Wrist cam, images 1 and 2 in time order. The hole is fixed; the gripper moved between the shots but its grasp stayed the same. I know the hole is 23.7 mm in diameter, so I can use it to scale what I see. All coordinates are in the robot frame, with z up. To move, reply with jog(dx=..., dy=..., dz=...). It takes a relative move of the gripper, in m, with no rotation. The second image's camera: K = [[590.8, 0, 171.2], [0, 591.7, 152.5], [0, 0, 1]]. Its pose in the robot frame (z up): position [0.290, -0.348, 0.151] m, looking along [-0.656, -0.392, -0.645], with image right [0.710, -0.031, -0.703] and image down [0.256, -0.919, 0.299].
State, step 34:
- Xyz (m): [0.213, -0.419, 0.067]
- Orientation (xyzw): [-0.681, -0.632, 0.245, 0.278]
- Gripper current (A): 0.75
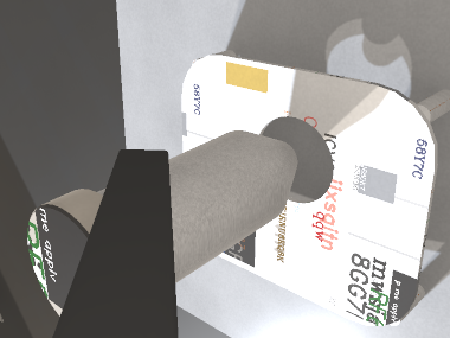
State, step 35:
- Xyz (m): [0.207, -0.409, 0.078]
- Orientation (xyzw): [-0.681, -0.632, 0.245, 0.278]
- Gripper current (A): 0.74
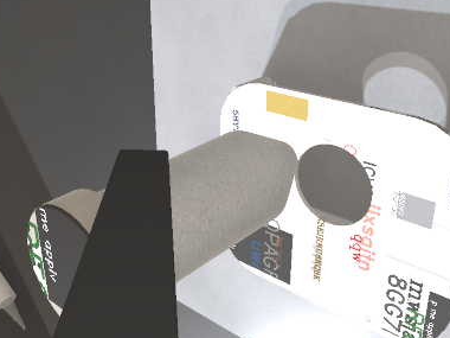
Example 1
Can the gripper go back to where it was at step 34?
jog(dx=0.006, dy=-0.010, dz=-0.011)

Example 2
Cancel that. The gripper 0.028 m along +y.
jog(dx=0.000, dy=0.028, dz=0.000)

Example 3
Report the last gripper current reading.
0.74 A
